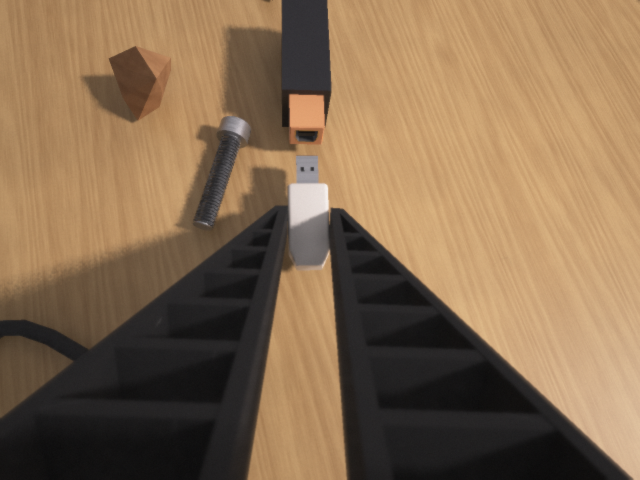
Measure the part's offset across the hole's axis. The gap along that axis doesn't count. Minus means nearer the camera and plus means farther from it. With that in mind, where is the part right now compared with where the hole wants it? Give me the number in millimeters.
+2 mm
